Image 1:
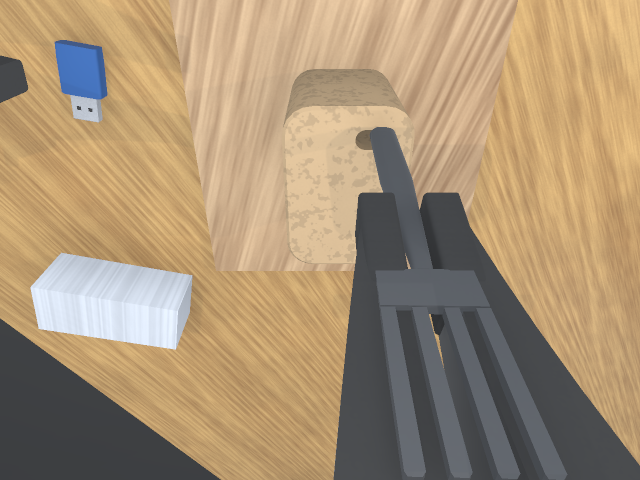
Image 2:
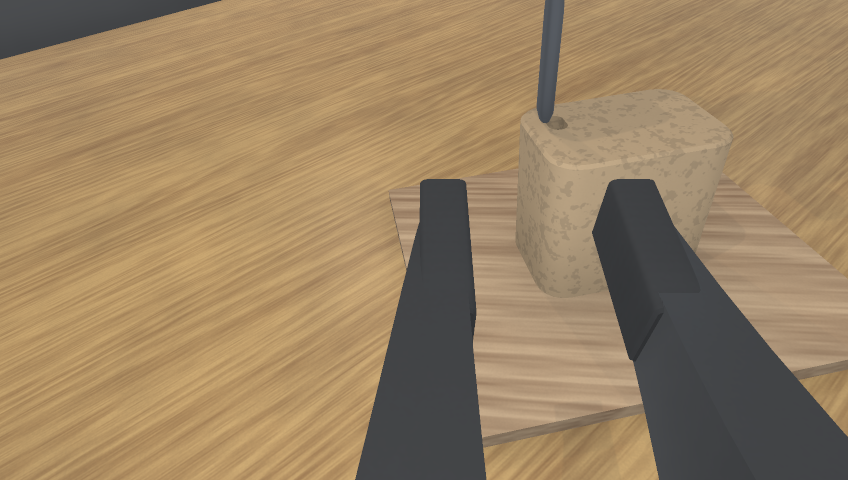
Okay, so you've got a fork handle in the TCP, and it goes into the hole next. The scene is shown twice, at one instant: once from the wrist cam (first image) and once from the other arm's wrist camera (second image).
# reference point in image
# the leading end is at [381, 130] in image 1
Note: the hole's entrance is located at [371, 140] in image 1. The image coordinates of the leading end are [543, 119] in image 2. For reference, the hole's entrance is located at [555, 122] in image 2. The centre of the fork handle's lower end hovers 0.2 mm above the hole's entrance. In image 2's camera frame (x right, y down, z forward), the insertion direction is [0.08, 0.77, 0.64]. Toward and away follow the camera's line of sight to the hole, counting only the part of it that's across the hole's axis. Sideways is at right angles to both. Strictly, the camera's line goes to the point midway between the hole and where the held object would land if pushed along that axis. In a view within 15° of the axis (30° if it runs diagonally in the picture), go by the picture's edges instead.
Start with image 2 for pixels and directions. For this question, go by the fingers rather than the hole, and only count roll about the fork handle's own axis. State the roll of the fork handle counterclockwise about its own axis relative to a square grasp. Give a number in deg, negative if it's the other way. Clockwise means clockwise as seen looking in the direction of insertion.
0
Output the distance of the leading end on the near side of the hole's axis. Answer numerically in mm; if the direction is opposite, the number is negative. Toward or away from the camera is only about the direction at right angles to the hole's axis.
-1.7
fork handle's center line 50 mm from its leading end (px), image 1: [401, 200]
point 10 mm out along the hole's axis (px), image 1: [374, 150]
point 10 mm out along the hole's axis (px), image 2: [558, 97]
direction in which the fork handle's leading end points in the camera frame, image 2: [0.06, 0.76, 0.65]
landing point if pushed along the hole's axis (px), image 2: [543, 120]
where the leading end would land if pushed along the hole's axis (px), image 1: [381, 130]
